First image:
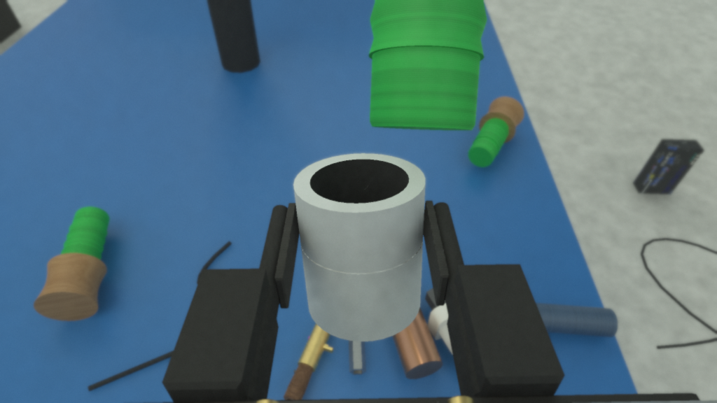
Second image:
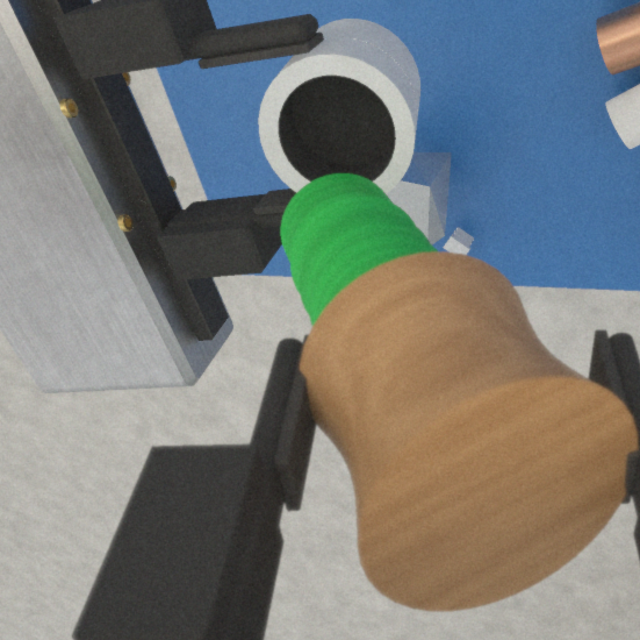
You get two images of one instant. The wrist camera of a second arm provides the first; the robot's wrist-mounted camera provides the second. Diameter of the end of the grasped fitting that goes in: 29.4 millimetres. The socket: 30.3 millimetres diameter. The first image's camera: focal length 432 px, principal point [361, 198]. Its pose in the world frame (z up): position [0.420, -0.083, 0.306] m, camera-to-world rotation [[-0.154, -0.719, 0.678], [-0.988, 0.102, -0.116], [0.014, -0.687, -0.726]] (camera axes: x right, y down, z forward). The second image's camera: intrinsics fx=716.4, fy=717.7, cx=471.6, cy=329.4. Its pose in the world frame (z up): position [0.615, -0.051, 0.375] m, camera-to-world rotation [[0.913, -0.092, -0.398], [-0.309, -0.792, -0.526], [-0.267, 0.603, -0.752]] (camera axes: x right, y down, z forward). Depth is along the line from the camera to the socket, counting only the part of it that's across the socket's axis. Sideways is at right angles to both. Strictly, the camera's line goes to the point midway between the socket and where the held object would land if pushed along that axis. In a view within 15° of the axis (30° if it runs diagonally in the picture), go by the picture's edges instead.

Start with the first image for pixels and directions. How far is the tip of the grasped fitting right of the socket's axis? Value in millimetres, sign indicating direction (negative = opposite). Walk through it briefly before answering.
Tip at [421, 128], socket at [359, 179]
Gap along the axis ≈ 16.5 mm
Pushed straight in, it lands at [419, 180]
Its miss has a component of 60.1 px right
Scale that way ≈ 3.3 px/mm
Offset = 60.1 / 3.3 = 18.2 mm
So: +18.2
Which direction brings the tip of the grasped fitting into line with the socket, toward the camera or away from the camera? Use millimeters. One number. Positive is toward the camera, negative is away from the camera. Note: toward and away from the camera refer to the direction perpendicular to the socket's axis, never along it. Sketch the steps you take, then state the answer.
The first image: tip at [421, 128], socket at [359, 179]
The second image: tip at [338, 226], socket at [337, 135]
Let g be the gap along the axis, d the offset away from the first image's camera, and s the offset to the right in the first image
s ≈ 18.2 mm
In the first image it looks 13.6 mm out along the axis: 0.9 g + 0.44 d - 0.03 s = 13.6
In the second image it looks 8.7 mm across the axis (right is positive): 0.84 d + 0.55 s = 8.7
Solving: g = 16.5 mm, d = -1.6 mm
So: -1.6
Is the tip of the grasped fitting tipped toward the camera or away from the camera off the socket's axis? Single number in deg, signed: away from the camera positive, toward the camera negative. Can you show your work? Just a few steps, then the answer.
If it were straight, the grasped fitting would be seen about 70° from end-on
It's seen about 92° from end-on
Its back end leans 92 - 70 = 22° away from the camera, so its tip points toward the camera
So: -22
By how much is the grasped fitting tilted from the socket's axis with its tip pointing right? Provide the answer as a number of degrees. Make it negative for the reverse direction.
-3
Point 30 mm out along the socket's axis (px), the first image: [355, 80]
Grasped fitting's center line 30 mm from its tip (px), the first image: [427, 17]
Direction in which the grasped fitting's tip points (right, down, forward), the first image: [-0.04, 0.99, 0.14]
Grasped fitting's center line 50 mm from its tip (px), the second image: [399, 327]
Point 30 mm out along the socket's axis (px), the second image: [319, 177]
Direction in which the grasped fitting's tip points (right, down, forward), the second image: [-0.39, -0.51, 0.77]
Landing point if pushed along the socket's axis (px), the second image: [346, 201]
